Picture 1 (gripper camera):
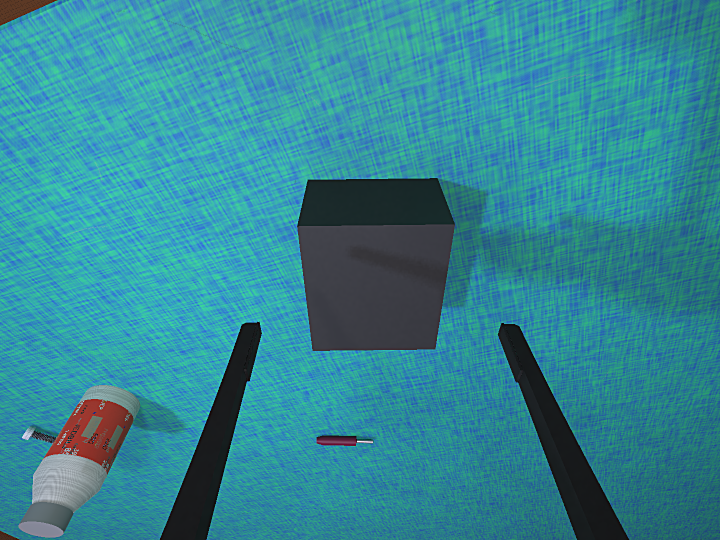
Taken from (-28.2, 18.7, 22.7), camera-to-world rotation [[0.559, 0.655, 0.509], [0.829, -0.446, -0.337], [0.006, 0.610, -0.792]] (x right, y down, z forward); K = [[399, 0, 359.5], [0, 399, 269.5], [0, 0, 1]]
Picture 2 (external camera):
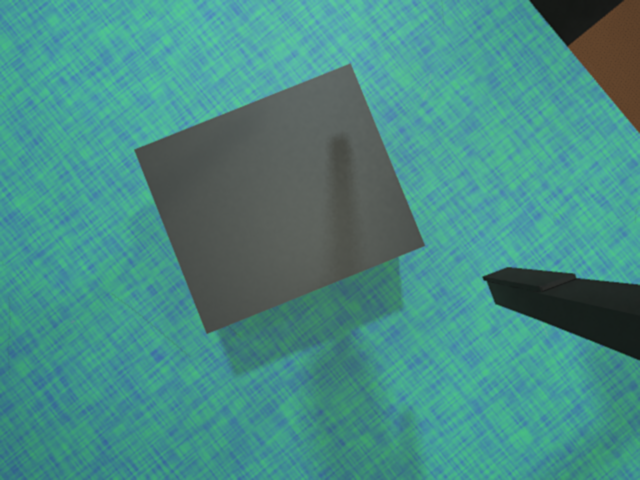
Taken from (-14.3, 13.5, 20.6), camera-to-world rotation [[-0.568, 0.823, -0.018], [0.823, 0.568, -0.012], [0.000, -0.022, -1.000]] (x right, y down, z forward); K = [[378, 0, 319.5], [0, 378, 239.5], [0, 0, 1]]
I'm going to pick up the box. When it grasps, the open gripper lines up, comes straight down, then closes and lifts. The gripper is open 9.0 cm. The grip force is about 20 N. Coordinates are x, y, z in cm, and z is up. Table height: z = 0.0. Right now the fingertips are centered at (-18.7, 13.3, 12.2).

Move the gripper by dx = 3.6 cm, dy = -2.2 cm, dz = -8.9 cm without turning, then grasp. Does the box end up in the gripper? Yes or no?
Yes
